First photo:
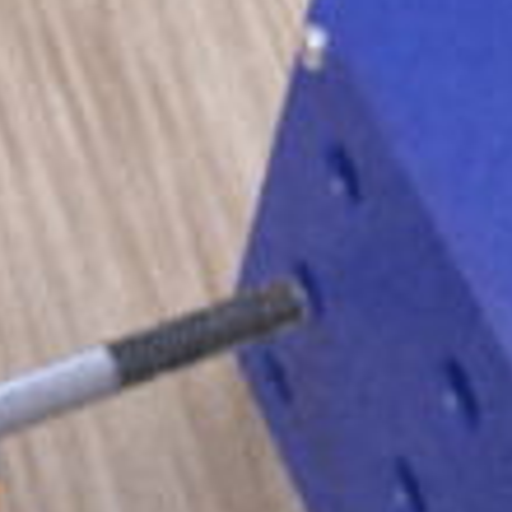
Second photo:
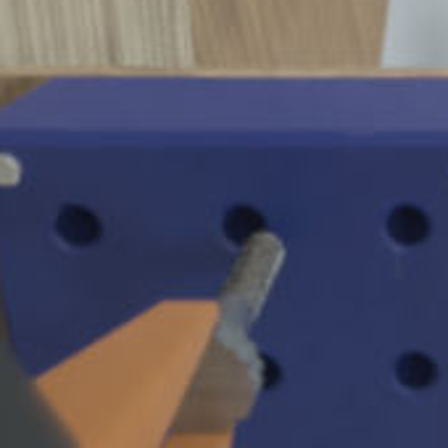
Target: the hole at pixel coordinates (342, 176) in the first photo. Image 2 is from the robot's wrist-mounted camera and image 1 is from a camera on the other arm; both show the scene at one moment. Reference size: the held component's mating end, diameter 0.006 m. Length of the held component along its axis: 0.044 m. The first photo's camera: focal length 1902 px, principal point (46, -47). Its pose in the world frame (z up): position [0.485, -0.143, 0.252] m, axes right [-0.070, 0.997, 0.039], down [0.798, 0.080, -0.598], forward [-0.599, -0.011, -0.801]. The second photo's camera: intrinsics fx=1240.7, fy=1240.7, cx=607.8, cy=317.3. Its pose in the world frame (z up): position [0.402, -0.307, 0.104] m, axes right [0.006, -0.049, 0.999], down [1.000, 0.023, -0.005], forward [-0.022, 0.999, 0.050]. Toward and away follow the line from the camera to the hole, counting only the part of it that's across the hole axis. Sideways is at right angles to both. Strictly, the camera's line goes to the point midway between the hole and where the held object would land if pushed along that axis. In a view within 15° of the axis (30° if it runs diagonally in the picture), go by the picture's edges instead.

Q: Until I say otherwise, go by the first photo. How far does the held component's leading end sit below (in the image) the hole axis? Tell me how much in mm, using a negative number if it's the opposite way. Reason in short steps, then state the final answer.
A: Leading end at (295, 300), hole at (342, 176)
Gap along the axis ≈ 3.2 mm
Pushed straight in, it lands at (321, 291)
Its miss has a component of 102.5 px down in the image
Scale that way ≈ 9.44 px/mm
Offset = 102.5 / 9.44 = 10.9 mm
Answer: +10.9
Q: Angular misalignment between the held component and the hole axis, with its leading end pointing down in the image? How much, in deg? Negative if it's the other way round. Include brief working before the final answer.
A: Leading end at (295, 300)
30 mm back along its center line: (47, 392)
If it were straight, that would be at (43, 384)
The difference has a component of 8.4 px down in the image
At about 9.51 px/mm, that's 8.4 / 9.51 = 0.9 mm
Its back end leans asin(0.9 / 30) = 2° that way, so its leading end points up in the image
Answer: -2
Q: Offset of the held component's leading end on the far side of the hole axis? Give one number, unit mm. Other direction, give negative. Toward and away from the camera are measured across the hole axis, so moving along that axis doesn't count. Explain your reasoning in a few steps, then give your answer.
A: The first photo: leading end at (295, 300), hole at (342, 176)
The second photo: leading end at (264, 250), hole at (406, 227)
Let g be the gap along the axis, d the offset away from the first photo's camera, and s the offset downward in the first photo
s ≈ 10.9 mm
In the first photo it looks 9.3 mm out along the axis: 0.94 g + 0.35 d - 0.01 s = 9.3
In the second photo it looks -19.5 mm across the axis (right is positive): -1.0 d - 0.08 s = -19.5
Solving: g = 3.1 mm, d = 18.6 mm
Answer: +18.6
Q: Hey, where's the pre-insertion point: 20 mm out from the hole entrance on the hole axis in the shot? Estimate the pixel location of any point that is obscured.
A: (164, 233)
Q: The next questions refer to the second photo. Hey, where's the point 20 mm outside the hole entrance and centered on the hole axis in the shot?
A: (392, 274)
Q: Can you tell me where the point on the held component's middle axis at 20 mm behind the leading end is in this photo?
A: (236, 304)
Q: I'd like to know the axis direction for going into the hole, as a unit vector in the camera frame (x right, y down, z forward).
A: [-0.05, -0.40, 0.92]
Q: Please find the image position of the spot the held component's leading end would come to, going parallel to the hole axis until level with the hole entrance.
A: (269, 243)
